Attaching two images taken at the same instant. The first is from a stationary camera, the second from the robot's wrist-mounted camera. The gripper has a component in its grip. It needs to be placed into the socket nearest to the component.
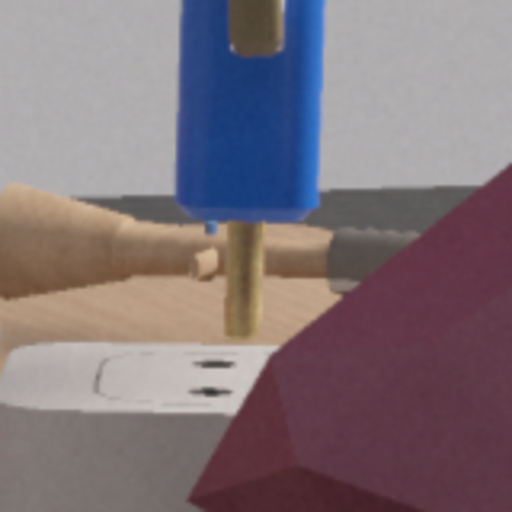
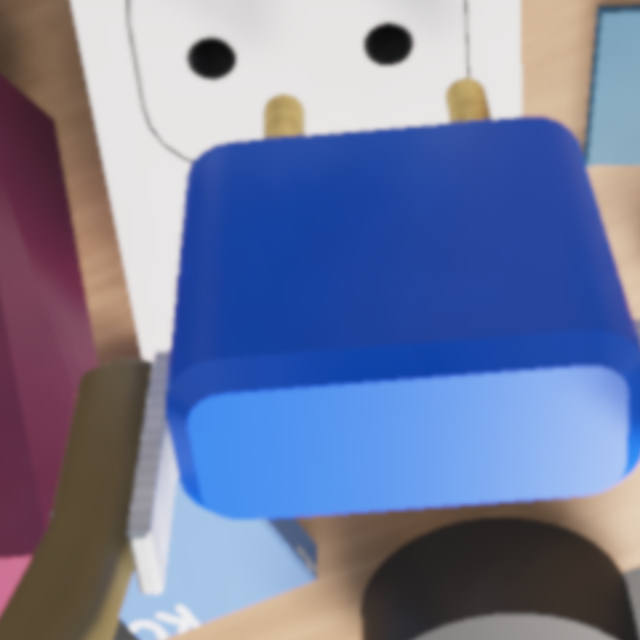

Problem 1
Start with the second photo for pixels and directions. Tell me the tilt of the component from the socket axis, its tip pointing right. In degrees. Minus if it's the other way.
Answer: -1
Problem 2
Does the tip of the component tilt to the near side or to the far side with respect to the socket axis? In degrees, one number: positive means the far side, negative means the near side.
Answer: -1
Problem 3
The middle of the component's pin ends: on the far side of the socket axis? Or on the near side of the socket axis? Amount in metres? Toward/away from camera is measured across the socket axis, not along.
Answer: 0.0031 m to the far side
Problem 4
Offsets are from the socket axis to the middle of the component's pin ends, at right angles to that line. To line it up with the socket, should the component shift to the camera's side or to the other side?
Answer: the camera's side
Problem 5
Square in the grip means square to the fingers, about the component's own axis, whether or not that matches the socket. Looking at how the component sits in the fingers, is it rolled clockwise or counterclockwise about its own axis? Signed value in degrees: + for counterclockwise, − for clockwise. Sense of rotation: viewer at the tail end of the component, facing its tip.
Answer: 0
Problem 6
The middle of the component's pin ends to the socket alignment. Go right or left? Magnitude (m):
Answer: 0.0077 m left
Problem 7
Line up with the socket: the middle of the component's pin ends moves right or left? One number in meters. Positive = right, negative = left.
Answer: -0.0077
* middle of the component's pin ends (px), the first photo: (242, 326)
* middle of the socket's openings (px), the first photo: (212, 377)
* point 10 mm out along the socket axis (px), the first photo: (213, 301)
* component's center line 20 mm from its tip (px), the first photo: (248, 174)
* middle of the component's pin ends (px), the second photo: (374, 100)
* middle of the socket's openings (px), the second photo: (299, 51)
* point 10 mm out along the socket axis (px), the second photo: (299, 100)
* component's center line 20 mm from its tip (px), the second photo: (386, 217)
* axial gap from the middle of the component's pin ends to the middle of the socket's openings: 0.0054 m
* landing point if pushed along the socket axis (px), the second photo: (372, 74)
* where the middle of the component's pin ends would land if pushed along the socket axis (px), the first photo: (242, 367)
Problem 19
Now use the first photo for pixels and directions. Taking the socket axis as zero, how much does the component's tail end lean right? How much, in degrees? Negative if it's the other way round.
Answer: 1
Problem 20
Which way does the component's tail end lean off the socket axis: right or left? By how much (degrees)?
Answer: 1 deg right
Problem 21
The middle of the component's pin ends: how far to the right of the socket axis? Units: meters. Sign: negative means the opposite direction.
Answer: 0.0037
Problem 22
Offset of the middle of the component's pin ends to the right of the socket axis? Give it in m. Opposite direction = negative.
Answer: 0.0037
